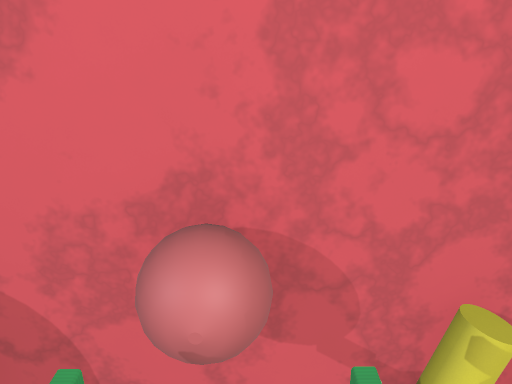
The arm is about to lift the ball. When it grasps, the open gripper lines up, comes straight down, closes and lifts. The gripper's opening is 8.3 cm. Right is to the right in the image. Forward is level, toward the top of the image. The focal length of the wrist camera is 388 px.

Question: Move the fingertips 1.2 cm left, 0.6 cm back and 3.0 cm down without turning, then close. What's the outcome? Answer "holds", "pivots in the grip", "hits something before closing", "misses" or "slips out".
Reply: slips out

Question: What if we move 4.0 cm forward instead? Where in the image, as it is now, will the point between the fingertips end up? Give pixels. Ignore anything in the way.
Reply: (212, 272)

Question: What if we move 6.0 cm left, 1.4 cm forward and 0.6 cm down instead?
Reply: (25, 334)

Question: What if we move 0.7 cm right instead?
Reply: (239, 383)

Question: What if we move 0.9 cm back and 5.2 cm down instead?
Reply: (229, 305)

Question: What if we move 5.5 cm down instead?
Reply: (229, 283)
